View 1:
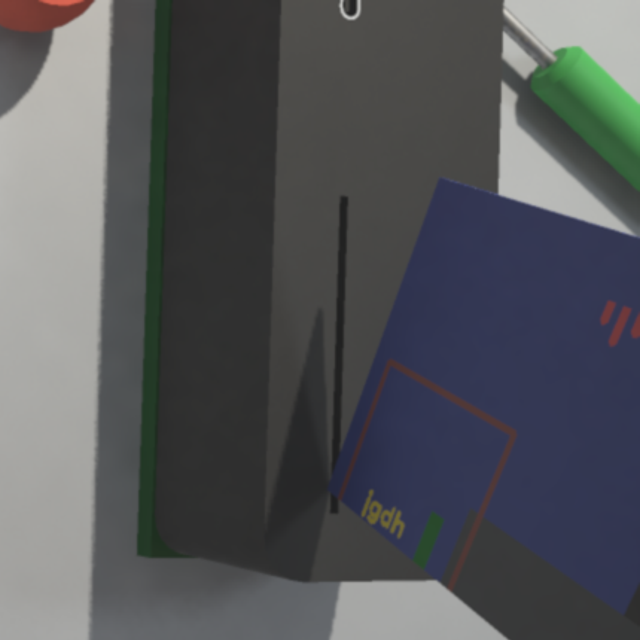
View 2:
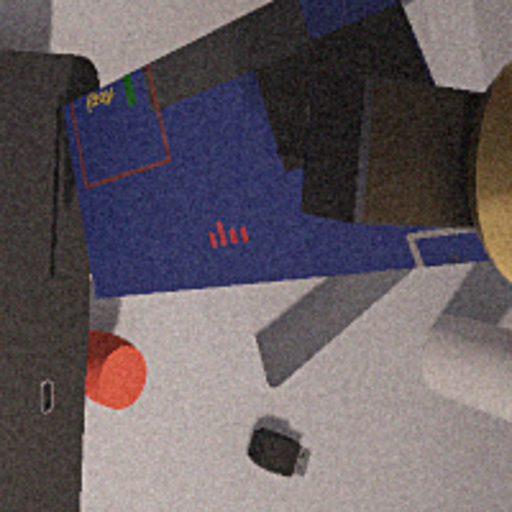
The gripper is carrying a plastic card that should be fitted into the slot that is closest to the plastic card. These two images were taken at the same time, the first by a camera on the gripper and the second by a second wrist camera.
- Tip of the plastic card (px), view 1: (381, 341)
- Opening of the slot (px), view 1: (339, 354)
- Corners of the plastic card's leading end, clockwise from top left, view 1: (435, 185), (440, 186), (333, 482), (328, 481)
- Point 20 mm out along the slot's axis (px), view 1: (425, 349)
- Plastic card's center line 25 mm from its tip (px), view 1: (484, 398)
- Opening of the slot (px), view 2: (56, 185)
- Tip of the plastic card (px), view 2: (79, 197)
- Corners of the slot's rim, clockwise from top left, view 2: (57, 95), (62, 95), (54, 275), (49, 275)
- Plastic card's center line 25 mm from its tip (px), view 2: (147, 176)
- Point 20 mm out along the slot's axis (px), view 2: (102, 198)
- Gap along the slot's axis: 10.5 mm
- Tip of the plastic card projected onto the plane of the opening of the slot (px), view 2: (56, 191)
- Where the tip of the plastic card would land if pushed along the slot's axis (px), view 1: (339, 344)

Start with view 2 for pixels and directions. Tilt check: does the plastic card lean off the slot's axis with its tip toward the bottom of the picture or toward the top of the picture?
Down

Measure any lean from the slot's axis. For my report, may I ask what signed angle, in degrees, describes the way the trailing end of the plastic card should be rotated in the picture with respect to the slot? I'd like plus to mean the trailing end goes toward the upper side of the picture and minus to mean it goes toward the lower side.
-23°

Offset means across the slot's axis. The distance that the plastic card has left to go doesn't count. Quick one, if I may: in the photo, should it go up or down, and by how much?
Up, 1.6 mm

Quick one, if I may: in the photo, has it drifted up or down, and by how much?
Down, 1.6 mm

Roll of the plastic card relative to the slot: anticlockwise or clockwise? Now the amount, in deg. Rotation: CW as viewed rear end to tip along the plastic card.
3° clockwise

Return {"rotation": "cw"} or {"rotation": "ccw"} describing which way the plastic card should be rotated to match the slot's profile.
{"rotation": "ccw"}

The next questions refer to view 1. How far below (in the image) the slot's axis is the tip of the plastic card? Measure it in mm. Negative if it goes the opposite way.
-1.7

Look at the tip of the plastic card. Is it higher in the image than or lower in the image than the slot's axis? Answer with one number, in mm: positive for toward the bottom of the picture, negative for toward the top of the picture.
-1.7
